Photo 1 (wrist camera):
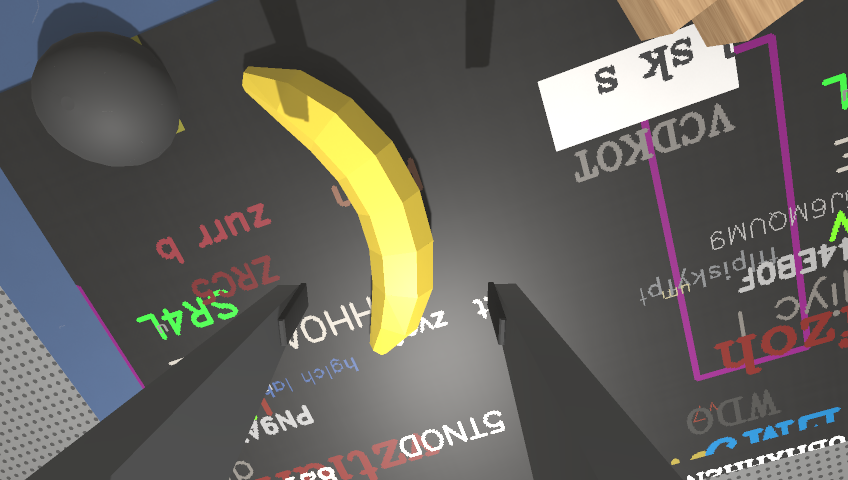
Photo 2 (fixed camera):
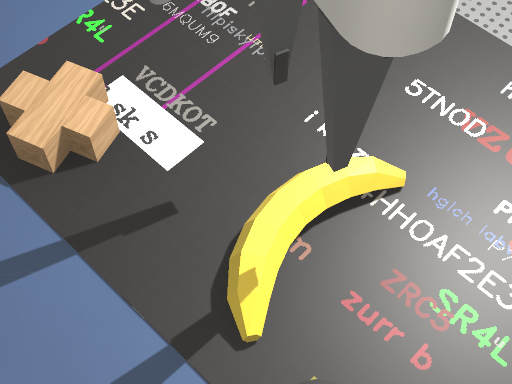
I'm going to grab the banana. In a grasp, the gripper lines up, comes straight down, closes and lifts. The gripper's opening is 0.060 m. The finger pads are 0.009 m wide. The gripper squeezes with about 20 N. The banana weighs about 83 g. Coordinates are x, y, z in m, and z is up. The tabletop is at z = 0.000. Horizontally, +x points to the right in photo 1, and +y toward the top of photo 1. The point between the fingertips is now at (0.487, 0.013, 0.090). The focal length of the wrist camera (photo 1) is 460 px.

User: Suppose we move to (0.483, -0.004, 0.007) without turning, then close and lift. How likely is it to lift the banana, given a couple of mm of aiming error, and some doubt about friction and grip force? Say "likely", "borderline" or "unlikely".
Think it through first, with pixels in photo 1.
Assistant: Open fingertips: (341, 257) and (457, 256)
Their height above the table: 0.007 m
Way in: clear.
The fingers overlap it by 0.021 m from their tips.
Width at the pads: 0.031 m
Once gripped, the pads press on it head-on.
Weight: about 83 g
Center of mass: (370, 208), 0.031 m horizontally from the middle of where it's gripped
The pads can hold that.
Answer: likely
